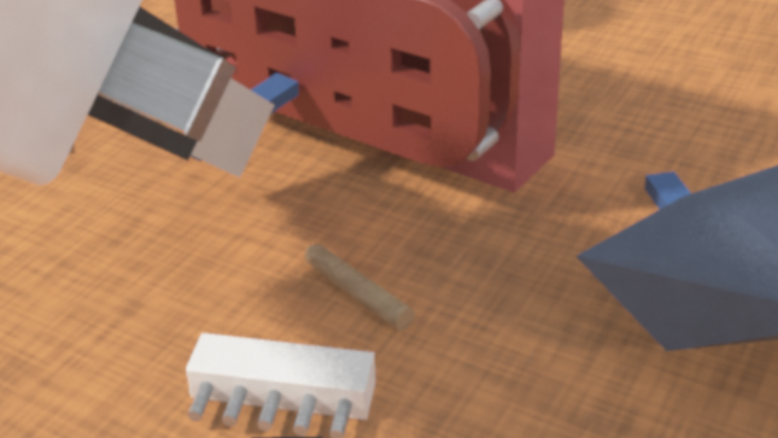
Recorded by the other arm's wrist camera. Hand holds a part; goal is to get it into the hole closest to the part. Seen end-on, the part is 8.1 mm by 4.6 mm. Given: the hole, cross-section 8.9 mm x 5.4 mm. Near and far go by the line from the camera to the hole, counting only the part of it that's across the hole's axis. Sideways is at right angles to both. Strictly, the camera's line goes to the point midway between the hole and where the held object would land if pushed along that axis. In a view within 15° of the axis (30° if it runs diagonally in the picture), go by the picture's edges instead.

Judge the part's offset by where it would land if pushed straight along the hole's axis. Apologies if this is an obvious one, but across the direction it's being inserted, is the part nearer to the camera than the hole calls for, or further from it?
nearer
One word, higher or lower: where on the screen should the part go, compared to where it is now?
higher
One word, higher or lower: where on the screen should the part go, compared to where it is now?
higher
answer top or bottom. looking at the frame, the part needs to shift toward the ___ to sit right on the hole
top
